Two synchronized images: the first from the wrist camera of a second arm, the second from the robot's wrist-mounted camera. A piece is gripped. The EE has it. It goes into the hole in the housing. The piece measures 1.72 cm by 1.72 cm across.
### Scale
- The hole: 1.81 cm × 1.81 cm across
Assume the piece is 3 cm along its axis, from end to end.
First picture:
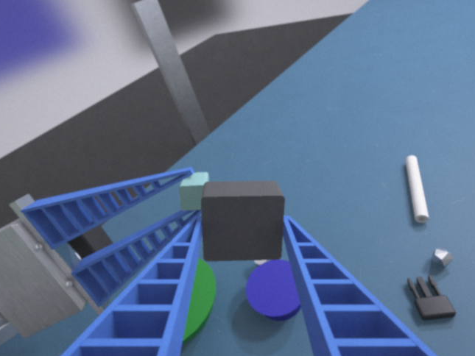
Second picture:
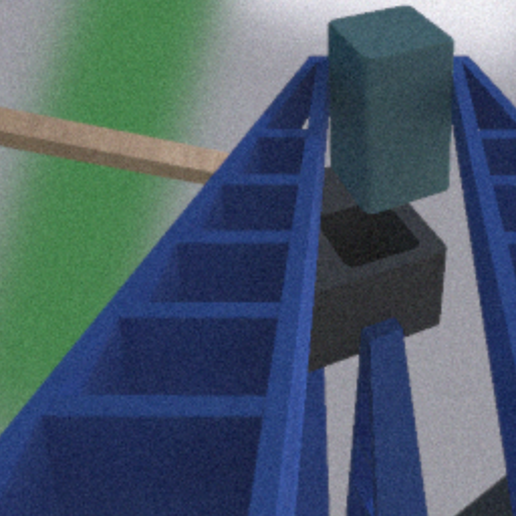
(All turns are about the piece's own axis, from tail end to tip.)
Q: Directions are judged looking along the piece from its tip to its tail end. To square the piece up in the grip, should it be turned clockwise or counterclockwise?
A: Counterclockwise
